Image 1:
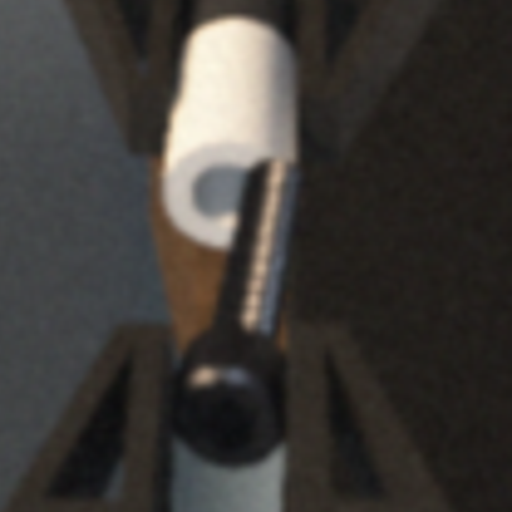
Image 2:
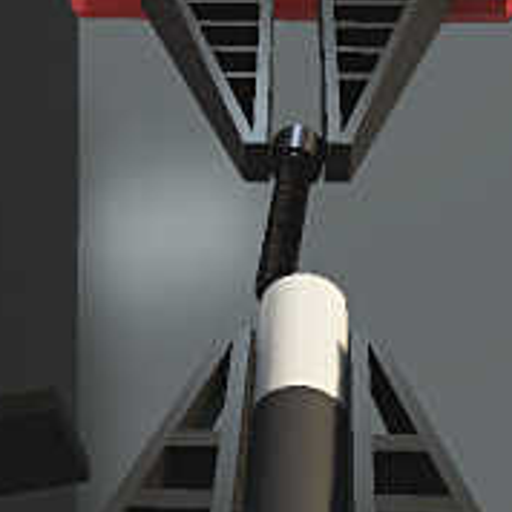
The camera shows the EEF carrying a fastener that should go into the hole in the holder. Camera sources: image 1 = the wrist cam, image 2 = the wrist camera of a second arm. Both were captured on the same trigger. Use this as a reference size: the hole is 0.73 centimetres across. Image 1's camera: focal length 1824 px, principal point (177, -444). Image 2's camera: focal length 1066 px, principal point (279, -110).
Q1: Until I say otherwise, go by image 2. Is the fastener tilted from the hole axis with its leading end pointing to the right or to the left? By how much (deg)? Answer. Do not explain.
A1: 5° left
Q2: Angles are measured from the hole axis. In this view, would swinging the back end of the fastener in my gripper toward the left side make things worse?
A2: No
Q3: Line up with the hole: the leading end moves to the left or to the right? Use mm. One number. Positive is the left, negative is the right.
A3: -4.6
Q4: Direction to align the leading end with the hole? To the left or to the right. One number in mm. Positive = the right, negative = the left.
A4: 4.6
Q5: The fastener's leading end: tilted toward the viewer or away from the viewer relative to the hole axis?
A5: away
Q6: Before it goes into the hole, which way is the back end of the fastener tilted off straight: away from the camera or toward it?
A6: The back end is tilted 6° toward the camera.
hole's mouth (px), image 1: (228, 194)
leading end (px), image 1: (274, 182)
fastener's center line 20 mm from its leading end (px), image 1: (247, 316)
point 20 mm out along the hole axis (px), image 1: (216, 348)
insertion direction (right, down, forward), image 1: [0.08, -0.34, 0.94]
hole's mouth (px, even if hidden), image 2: (303, 307)
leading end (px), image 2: (273, 294)
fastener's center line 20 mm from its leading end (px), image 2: (289, 197)
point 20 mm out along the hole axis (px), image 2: (306, 218)
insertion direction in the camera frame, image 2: [-0.05, 0.38, -0.92]
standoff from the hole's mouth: 0.5 mm
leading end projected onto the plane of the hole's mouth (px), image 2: (273, 296)
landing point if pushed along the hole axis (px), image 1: (274, 179)
